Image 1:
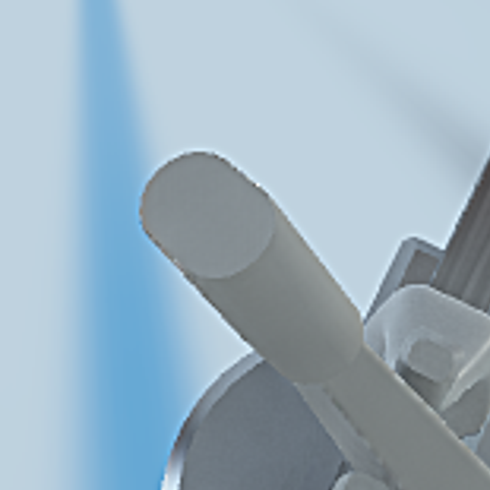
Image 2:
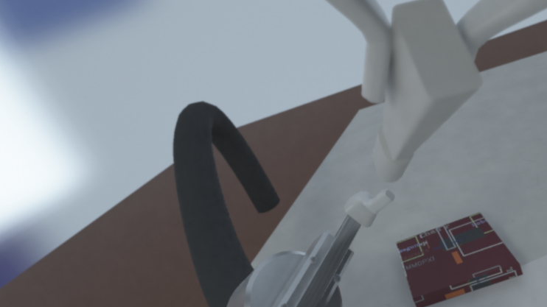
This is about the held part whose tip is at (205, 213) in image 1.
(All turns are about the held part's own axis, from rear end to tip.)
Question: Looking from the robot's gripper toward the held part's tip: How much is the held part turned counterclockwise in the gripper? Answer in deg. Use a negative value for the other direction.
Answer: +19
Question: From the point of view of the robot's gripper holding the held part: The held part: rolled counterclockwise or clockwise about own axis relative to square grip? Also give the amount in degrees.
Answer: Counterclockwise, 19 degrees
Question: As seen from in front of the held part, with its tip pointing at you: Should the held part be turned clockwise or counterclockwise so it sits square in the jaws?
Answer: Counterclockwise
